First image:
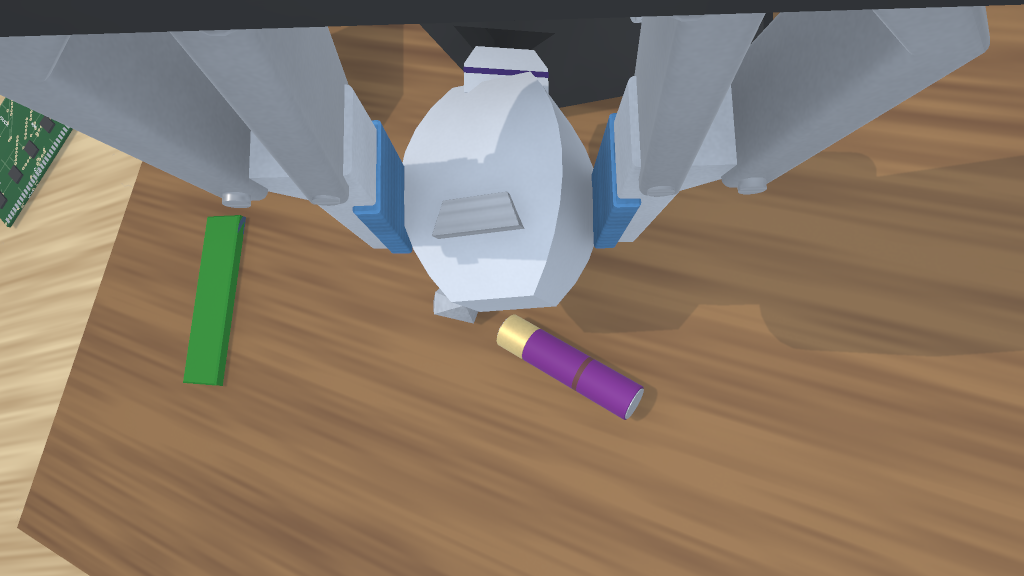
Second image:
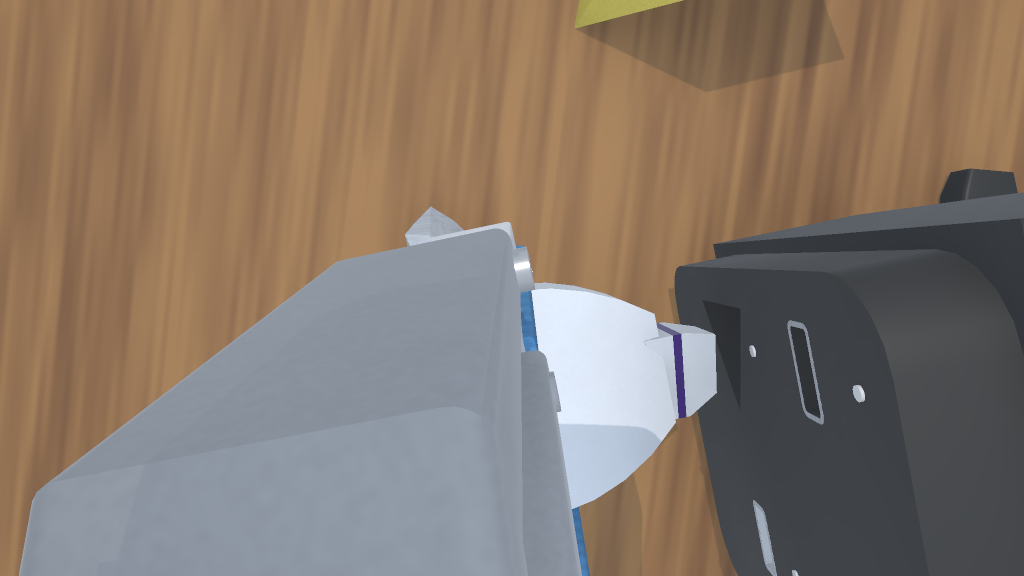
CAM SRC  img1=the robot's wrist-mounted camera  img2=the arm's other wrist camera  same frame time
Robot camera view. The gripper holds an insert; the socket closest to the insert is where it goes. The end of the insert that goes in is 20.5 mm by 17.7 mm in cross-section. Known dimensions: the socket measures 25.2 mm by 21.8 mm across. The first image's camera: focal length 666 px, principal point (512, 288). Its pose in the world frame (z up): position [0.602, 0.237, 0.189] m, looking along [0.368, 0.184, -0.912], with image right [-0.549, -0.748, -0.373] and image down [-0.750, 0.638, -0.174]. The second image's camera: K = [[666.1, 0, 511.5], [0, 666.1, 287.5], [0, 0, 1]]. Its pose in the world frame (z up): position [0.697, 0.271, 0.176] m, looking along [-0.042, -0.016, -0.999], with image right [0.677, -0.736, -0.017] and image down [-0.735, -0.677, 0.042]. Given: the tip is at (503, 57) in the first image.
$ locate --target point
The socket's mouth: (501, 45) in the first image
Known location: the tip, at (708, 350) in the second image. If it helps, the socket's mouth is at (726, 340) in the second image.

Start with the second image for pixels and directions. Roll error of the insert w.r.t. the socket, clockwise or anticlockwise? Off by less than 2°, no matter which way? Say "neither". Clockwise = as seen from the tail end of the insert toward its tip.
neither
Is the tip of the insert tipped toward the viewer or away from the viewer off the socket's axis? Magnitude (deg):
0°
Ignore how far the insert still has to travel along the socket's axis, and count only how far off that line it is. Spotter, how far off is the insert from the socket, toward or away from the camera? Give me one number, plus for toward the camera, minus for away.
+1.2 mm
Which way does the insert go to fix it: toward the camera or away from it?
Away from the camera, 1.2 mm.
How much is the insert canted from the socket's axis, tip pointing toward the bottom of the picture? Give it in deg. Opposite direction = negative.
0
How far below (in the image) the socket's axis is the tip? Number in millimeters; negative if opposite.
1.3
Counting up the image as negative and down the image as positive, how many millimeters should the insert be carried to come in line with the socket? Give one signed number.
-1.3 mm
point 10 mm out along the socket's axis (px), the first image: (501, 81)
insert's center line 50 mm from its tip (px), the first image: (504, 250)
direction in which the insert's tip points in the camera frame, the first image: [-0.01, -0.98, 0.19]
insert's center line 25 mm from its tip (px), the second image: (581, 376)
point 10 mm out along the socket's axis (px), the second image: (676, 350)
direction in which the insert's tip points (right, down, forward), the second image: [0.98, -0.20, -0.03]
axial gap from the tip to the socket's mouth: 4.2 mm
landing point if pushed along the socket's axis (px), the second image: (730, 346)
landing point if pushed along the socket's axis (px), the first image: (502, 41)
